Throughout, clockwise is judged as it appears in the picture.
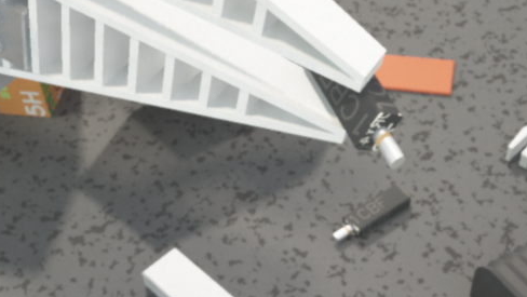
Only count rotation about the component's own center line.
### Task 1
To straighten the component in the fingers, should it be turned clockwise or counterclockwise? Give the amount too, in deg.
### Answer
20 degrees counterclockwise
